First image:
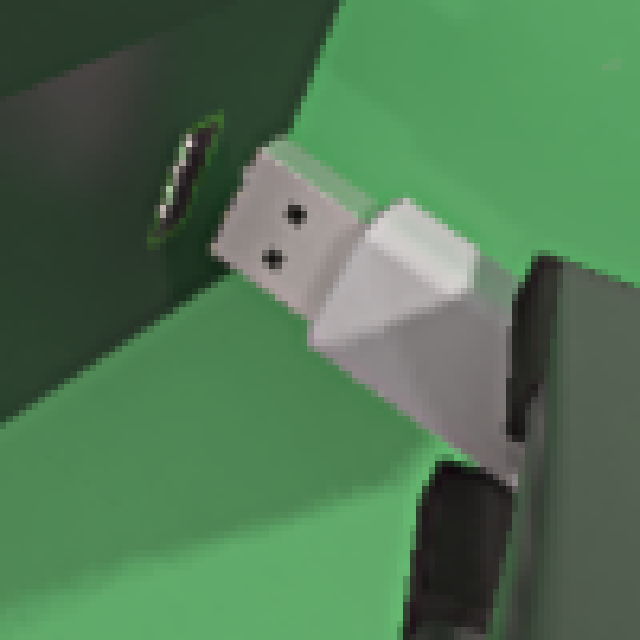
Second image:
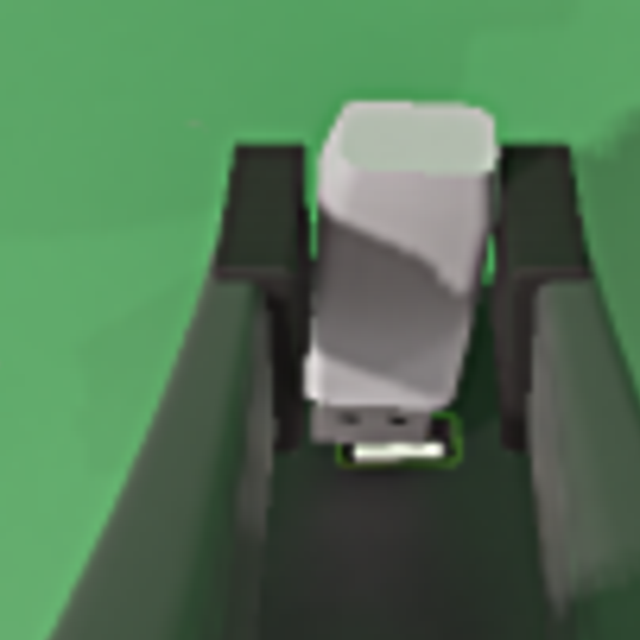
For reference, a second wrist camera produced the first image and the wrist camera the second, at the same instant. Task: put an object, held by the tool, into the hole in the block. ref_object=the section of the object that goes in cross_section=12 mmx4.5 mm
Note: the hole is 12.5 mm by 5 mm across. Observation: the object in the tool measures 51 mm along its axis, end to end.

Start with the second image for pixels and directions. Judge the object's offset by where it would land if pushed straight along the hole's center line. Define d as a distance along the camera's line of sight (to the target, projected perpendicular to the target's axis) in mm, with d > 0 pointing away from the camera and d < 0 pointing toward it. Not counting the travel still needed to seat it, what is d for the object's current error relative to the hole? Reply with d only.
-1.7

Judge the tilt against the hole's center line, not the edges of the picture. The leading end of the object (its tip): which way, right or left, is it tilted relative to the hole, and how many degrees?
Left, 3°

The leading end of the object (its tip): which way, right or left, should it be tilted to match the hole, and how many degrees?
Right, 3°

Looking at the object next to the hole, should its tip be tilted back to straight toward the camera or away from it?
Its tip should be tilted back away from the camera.

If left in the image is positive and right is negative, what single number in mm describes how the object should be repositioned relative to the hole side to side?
-3.4 mm

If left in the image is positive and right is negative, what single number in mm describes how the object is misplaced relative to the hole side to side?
+3.4 mm
